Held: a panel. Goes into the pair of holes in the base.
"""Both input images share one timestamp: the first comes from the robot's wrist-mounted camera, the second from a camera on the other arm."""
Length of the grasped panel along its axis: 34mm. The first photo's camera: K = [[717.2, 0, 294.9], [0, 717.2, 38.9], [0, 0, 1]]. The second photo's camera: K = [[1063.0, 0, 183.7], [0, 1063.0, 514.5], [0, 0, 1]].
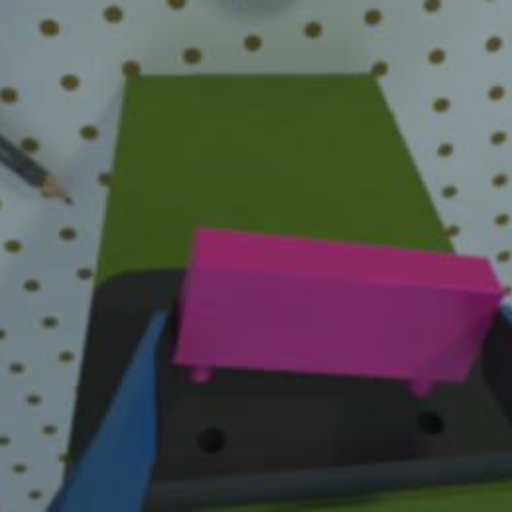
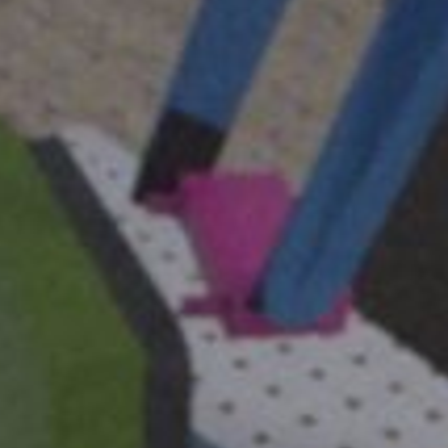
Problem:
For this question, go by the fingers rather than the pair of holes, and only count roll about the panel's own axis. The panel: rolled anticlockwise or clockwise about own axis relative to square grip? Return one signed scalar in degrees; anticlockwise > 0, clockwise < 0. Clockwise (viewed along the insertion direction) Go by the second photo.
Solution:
5
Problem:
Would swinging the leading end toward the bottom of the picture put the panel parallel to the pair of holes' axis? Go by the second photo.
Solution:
yes
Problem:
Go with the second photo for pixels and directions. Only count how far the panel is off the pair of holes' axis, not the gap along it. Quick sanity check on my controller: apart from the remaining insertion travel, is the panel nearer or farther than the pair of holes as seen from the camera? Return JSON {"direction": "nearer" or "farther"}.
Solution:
{"direction": "farther"}
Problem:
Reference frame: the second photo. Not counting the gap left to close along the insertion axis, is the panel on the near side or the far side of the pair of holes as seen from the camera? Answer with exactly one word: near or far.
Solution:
far
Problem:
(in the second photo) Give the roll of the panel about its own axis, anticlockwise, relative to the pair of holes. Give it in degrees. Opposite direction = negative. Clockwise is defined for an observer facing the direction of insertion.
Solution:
-1
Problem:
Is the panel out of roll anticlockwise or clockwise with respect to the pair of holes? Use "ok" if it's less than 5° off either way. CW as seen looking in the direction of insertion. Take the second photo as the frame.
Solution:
ok
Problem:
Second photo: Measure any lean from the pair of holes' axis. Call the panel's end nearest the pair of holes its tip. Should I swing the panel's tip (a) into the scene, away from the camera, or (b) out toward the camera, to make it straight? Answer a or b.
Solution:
b
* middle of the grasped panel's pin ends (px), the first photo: (311, 380)
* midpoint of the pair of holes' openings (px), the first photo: (323, 430)
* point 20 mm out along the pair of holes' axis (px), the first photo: (332, 365)
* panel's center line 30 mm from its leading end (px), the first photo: (348, 273)
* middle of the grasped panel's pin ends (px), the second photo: (162, 252)
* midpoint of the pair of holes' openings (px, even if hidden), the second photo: (114, 254)
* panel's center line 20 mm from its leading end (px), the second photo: (252, 248)
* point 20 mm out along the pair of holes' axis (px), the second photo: (203, 242)
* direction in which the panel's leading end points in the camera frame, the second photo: [-0.98, 0.09, -0.16]
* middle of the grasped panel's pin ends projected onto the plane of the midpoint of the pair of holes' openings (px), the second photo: (109, 259)
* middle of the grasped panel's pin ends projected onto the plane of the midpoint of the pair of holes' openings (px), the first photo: (306, 418)
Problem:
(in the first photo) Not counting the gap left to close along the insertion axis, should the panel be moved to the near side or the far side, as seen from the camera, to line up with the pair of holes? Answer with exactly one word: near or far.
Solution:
near
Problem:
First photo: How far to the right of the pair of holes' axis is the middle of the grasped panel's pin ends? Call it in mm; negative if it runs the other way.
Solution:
-3.9
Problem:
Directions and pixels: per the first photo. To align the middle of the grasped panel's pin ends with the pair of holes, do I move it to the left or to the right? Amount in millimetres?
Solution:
right, 3.9 mm
